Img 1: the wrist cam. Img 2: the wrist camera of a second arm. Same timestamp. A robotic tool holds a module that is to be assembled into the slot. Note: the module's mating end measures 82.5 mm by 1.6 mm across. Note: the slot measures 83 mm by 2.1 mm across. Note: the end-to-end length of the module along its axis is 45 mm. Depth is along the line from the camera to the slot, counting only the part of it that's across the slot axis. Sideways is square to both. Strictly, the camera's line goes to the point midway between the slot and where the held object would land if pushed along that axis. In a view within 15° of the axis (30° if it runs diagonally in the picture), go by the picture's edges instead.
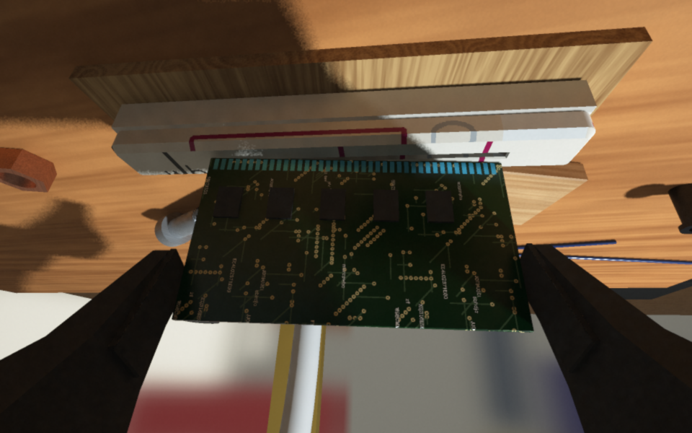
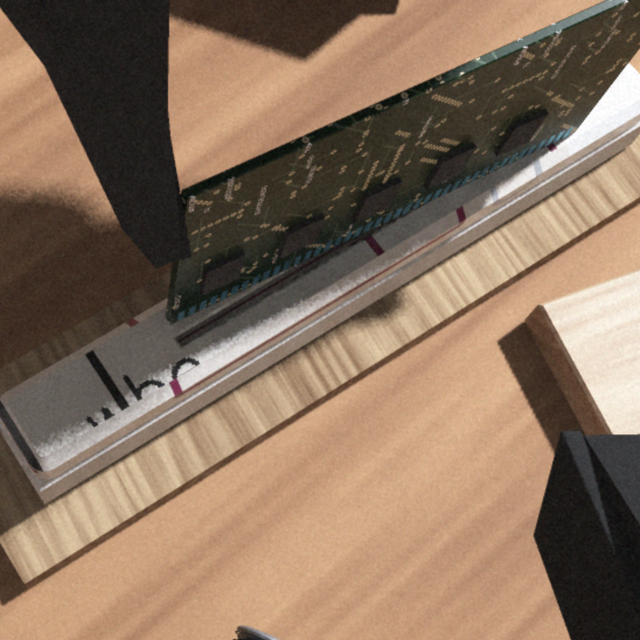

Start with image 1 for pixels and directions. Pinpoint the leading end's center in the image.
(354, 161)

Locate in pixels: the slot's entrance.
(354, 159)

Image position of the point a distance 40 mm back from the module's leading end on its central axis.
(350, 304)

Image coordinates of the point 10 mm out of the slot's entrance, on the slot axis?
(353, 189)

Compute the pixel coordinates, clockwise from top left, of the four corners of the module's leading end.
(217, 157), (494, 162), (492, 165), (219, 160)

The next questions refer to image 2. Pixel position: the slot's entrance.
(379, 222)

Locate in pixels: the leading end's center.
(379, 221)

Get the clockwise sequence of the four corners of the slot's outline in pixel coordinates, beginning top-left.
(182, 332), (551, 113), (559, 121), (189, 342)

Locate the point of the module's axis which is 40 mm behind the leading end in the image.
(446, 92)

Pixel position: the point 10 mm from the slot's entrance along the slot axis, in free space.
(392, 194)

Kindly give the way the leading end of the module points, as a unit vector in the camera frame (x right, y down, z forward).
[-0.05, 0.34, 0.94]

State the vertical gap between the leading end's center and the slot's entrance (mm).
0.5 mm

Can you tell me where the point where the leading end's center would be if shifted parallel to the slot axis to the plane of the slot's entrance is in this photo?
(378, 222)

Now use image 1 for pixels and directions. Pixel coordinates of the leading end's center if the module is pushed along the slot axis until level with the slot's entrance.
(354, 159)

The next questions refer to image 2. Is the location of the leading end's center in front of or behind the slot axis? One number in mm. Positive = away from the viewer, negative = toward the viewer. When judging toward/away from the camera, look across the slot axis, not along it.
-0.2

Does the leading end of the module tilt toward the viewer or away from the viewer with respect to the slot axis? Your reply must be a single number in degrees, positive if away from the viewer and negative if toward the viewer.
0.6

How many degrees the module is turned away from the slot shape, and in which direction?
5.1° clockwise

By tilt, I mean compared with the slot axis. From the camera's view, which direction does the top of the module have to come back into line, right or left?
Left
